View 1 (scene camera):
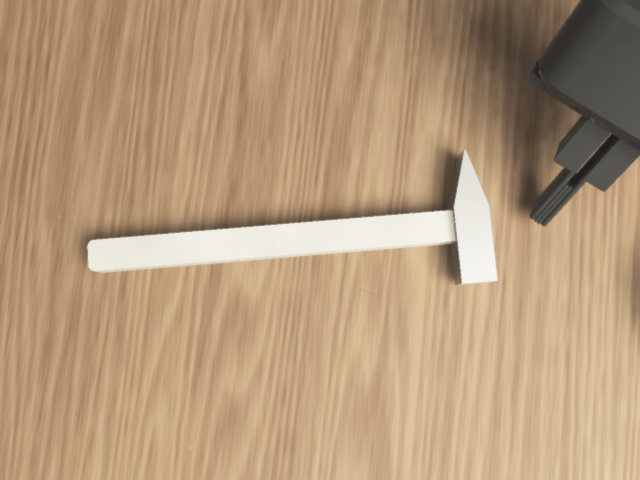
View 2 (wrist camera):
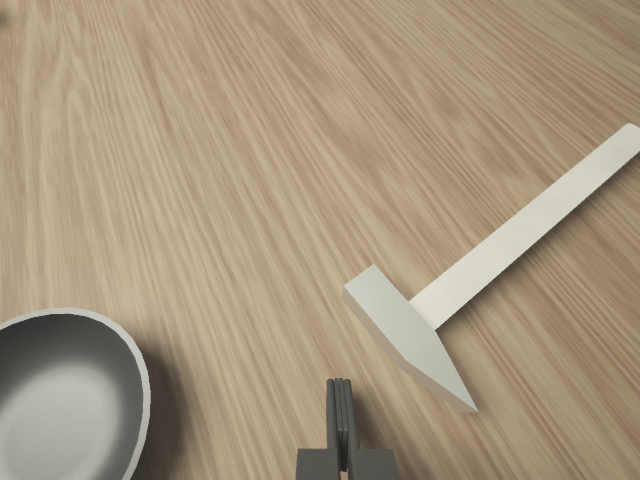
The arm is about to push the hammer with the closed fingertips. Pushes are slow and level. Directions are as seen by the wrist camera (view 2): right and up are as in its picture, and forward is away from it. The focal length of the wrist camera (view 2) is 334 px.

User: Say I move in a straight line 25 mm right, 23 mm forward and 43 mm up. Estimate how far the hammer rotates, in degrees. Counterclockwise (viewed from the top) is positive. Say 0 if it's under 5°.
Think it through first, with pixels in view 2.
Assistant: The push goes from [338, 395] to [381, 298].
In view 2, it goes mostly up.
The center of mass is at [422, 308].
The push's line passes left of the center of mass.
Pushing up, left of the center of mass, turns it clockwise.
Answer: -16
